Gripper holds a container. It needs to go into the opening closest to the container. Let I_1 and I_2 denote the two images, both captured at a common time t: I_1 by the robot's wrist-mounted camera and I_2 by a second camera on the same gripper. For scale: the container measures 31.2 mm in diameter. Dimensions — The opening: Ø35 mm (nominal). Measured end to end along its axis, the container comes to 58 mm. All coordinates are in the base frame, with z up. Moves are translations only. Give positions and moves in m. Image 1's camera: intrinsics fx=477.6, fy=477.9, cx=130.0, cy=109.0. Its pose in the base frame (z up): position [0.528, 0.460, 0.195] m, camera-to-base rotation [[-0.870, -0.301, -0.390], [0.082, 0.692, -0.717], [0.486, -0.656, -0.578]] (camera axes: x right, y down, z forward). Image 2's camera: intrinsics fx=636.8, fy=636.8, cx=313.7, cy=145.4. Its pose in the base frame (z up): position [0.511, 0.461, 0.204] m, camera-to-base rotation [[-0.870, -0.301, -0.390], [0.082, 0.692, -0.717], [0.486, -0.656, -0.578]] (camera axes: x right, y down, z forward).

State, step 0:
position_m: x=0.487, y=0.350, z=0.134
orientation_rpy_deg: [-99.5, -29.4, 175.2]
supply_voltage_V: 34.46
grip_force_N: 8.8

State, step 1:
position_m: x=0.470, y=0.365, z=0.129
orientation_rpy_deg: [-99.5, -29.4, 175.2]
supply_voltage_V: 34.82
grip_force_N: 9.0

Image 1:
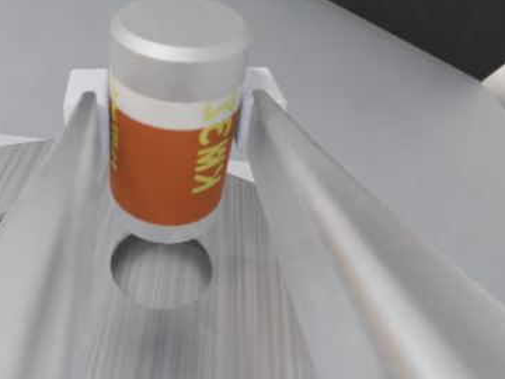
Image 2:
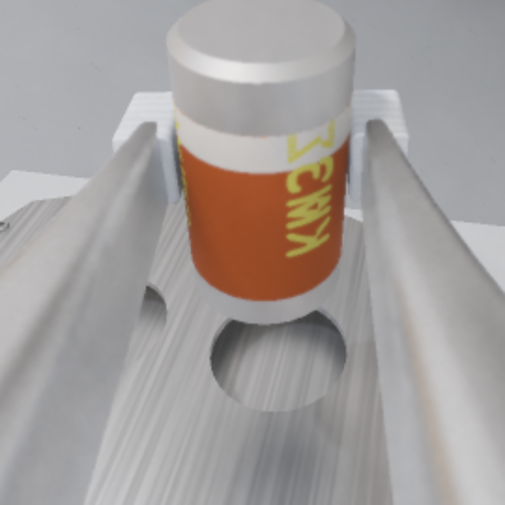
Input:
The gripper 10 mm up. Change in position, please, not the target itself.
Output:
x=0.000, y=0.000, z=0.010
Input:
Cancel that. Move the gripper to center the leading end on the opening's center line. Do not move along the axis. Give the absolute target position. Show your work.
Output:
Now at x=0.470, y=0.365, z=0.129
Move by x=-0.002, y=-0.006, z=0.000
x: 0.470 - 0.002 = 0.468
y: 0.365 - 0.006 = 0.359
z: 0.129 + 0.000 = 0.129
Final answer: x=0.468, y=0.359, z=0.129
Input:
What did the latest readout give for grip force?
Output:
9.0 N
